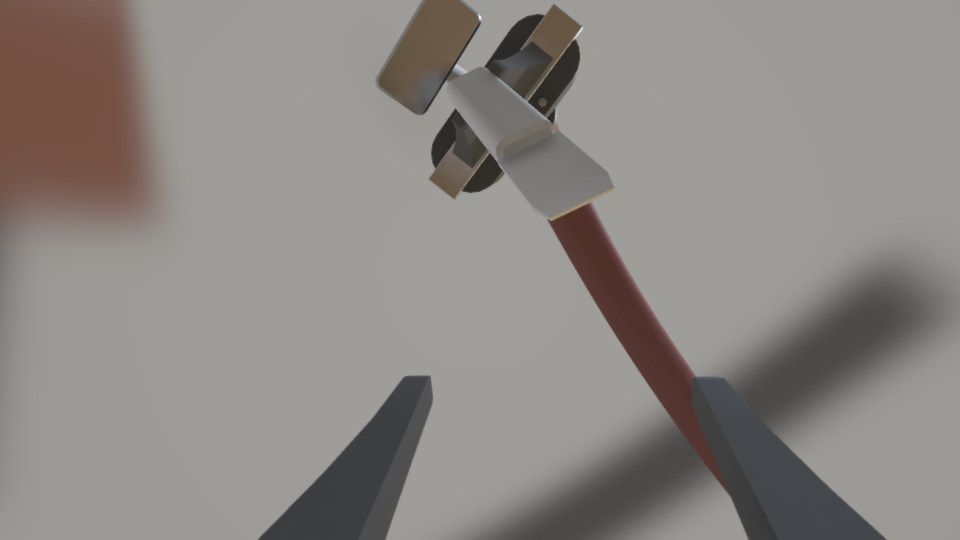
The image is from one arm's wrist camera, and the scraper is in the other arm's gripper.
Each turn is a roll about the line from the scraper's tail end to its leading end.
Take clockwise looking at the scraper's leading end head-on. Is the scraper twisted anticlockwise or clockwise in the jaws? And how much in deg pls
Clockwise, 31°
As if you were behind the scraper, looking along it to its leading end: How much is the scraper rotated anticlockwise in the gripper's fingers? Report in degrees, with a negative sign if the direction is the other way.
31
